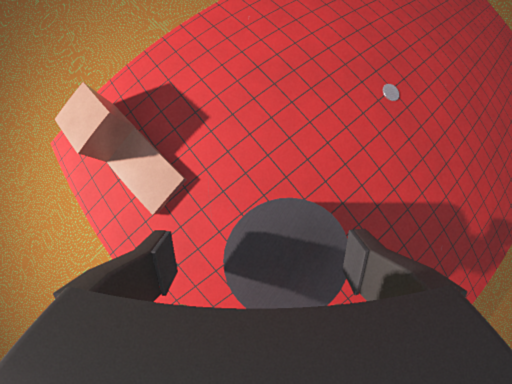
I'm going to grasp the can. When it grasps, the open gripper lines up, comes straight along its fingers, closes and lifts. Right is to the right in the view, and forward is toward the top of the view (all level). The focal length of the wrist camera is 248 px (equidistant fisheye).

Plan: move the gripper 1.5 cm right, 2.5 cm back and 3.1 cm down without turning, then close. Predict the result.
It's held firmly, and lifts cleanly.

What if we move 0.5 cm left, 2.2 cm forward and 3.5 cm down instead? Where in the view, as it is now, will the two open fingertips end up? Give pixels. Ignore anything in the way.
(184, 207) and (319, 206)

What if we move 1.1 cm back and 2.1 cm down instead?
(187, 264) and (332, 263)

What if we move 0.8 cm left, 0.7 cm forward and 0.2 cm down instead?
(162, 237) and (329, 237)

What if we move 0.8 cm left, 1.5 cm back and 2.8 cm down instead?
(179, 266) and (317, 266)
